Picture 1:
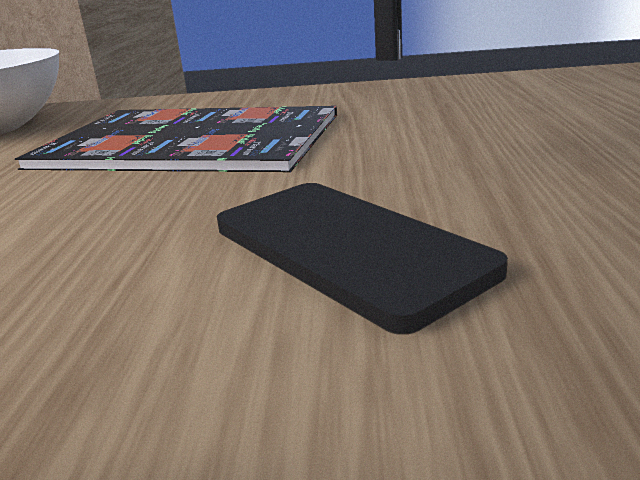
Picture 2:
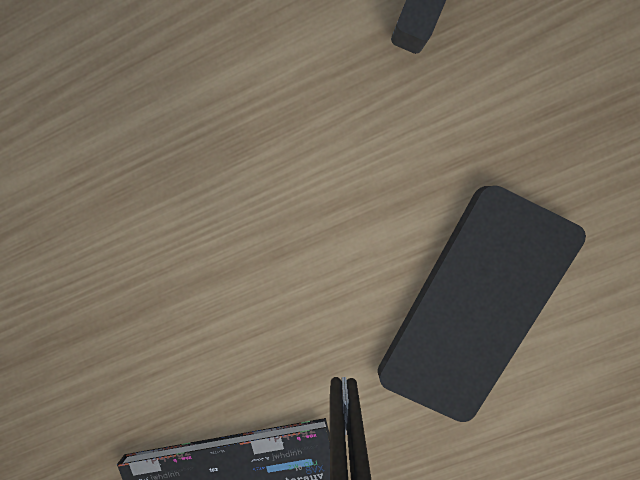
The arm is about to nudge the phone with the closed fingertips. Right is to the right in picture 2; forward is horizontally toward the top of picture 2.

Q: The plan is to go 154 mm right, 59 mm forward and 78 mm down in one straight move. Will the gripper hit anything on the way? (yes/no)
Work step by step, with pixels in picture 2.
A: Path of the gripper's tip: [343, 391] to [574, 234]
Height above the table: 82 mm to 4 mm
After 171 mm, a finger hits the phone at [562, 252].
Answer: yes
